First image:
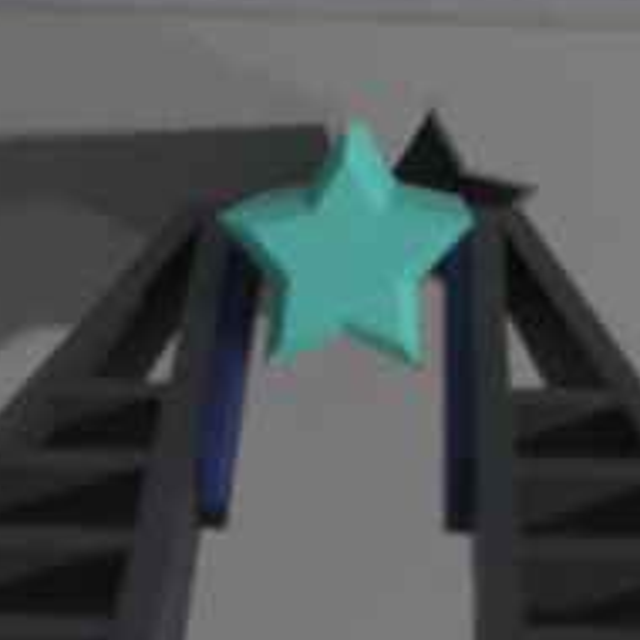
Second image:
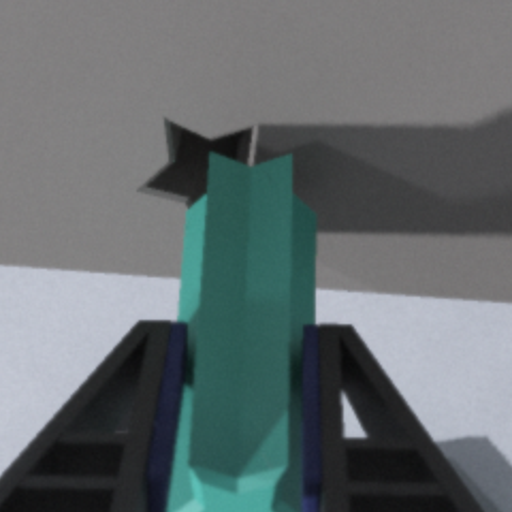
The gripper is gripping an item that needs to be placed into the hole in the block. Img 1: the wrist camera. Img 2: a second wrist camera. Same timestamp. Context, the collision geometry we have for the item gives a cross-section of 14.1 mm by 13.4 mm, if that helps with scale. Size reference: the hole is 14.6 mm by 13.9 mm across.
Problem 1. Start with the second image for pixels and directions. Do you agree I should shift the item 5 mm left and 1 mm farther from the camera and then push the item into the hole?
No. Tilt the item's back end 5° left and 6° closer to the camera, pivoting on its tip. Then make that move, and slide it straight in.
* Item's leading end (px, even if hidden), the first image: (360, 227)
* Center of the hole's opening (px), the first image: (424, 220)
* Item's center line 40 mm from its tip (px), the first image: (346, 255)
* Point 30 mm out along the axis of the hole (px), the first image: (458, 299)
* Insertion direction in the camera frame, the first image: [-0.06, -0.17, 0.98]
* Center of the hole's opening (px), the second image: (210, 175)
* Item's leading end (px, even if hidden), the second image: (251, 190)
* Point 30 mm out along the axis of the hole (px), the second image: (174, 342)
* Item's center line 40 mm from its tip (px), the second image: (239, 471)
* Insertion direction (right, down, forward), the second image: [0.08, -0.61, 0.79]
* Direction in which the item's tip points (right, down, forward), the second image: [0.02, -0.70, 0.71]
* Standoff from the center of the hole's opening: 3 mm
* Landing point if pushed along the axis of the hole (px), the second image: (253, 177)
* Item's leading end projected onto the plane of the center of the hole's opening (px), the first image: (359, 221)

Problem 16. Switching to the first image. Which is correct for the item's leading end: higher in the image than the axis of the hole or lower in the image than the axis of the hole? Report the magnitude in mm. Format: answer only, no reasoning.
0 mm

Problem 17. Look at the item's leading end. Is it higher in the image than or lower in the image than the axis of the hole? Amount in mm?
0 mm
